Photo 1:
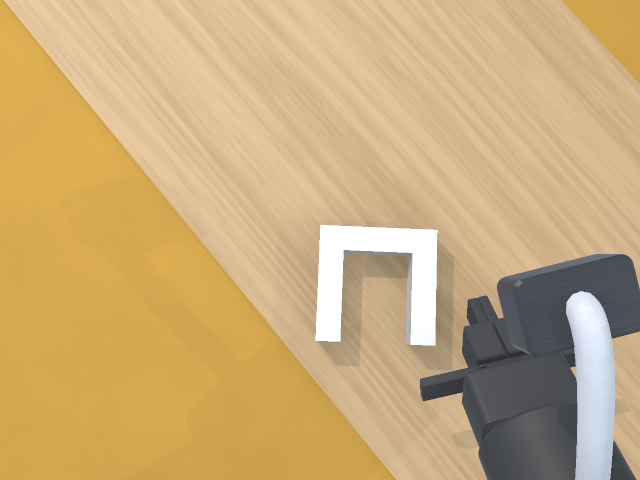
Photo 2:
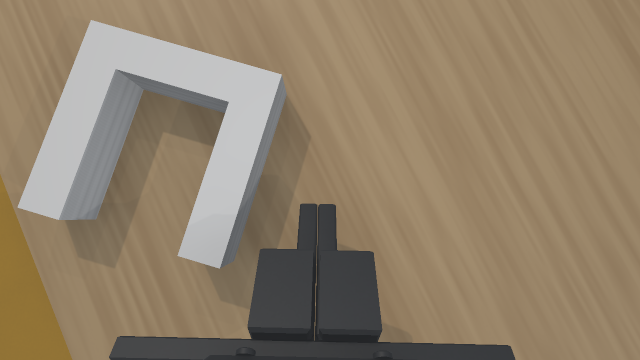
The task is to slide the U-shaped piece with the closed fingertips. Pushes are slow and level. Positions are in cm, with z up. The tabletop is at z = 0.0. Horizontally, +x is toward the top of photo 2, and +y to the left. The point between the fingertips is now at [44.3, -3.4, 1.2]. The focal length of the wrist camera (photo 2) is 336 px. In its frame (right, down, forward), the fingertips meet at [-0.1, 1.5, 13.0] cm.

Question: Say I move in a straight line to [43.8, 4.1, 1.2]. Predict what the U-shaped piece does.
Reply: It slides, and turns clockwise by about 40° (seen from above).

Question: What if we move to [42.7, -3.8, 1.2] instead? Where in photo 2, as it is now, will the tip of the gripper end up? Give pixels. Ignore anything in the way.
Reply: [329, 260]

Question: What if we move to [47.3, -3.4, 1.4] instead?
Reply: [317, 142]

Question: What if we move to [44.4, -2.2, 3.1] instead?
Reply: [281, 214]
